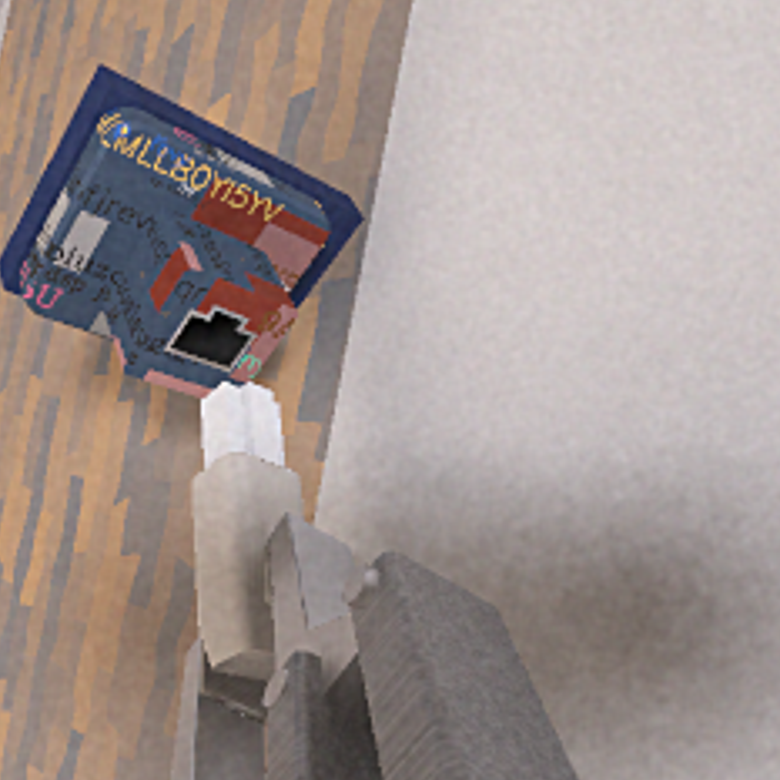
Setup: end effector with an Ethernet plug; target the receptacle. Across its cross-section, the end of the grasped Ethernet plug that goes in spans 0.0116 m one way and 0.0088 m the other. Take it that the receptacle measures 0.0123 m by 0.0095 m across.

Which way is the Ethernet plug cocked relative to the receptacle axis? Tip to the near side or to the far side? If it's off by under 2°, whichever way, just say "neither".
near side

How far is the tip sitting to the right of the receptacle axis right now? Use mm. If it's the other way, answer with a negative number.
0.5

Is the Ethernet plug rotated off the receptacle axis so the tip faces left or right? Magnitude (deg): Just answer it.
right, 15°

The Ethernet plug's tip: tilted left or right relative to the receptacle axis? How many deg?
right, 15°

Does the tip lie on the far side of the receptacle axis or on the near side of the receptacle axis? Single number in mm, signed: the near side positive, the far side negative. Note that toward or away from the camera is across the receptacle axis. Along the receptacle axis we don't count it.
-6.8

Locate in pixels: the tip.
(240, 401)

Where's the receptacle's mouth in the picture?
(211, 342)

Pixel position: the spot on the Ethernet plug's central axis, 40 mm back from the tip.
(256, 620)

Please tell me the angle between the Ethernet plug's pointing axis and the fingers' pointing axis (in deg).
34°

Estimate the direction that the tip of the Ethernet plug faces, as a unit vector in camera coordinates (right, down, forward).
[-0.08, -0.88, 0.46]

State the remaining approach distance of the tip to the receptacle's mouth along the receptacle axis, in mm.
8.7 mm

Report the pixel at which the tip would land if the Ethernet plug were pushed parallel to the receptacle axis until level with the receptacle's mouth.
(225, 368)

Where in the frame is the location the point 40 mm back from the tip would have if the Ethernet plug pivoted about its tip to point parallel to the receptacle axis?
(319, 585)
